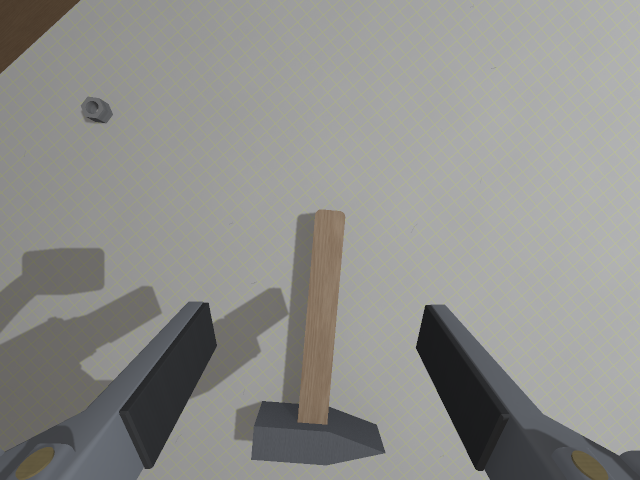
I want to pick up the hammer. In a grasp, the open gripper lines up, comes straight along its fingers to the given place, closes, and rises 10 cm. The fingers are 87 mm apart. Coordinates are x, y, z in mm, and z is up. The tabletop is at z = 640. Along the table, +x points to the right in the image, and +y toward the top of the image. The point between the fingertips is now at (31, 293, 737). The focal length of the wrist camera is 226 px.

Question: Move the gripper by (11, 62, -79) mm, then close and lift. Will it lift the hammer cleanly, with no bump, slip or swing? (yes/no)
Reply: no

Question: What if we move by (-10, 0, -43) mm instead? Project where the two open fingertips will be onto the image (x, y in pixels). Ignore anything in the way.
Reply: (228, 297) and (371, 298)

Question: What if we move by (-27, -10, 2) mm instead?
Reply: (145, 350) and (357, 352)

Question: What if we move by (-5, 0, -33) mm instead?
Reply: (232, 301) and (385, 303)

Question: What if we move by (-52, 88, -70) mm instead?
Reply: (185, 164) and (305, 166)

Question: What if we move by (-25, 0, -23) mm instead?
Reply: (186, 307) and (353, 309)

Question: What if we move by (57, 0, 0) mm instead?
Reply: (349, 324) and (553, 326)

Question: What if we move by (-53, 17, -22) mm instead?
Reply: (129, 275) and (299, 277)

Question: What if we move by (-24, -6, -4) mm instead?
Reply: (162, 335) and (360, 337)
